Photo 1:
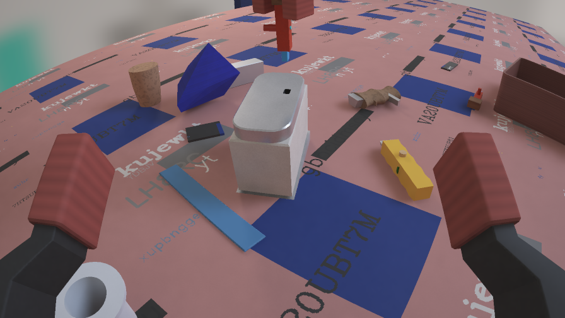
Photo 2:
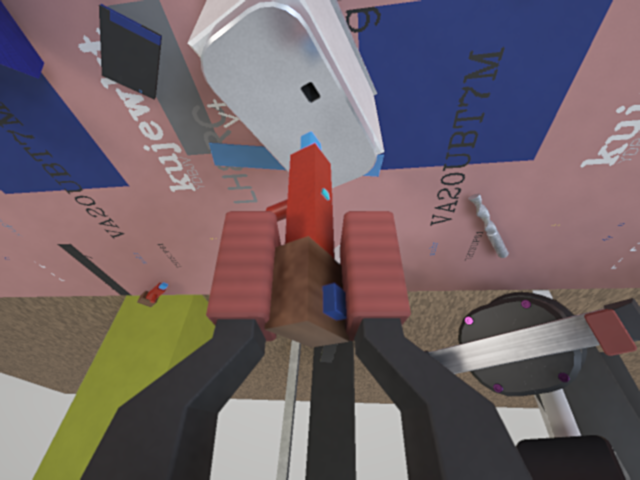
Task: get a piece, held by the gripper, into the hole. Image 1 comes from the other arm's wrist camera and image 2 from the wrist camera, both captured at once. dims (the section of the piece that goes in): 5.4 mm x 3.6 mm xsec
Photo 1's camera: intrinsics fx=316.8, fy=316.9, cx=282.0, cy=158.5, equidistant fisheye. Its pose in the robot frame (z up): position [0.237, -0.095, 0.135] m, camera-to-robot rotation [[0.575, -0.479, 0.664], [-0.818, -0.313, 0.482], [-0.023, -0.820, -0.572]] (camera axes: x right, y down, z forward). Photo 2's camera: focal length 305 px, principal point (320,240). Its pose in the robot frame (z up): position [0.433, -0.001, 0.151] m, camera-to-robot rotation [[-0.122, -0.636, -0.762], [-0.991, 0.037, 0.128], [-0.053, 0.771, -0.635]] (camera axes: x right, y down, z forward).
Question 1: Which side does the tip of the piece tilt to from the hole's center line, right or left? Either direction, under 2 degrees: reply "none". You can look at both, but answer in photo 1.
none
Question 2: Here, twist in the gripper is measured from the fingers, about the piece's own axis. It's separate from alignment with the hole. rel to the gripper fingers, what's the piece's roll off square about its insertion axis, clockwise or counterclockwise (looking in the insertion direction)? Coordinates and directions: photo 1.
counterclockwise
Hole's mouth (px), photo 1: (286,91)
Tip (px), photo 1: (285,59)
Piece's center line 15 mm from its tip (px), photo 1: (284,36)
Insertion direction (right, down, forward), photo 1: [0.05, 0.74, 0.67]
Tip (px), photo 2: (311,140)
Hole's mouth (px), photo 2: (310,92)
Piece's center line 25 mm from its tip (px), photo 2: (310,215)
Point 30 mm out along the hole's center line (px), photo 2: (310,161)
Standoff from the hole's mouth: 0.022 m
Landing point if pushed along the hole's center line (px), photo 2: (311,92)
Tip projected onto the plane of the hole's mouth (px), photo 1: (287,91)
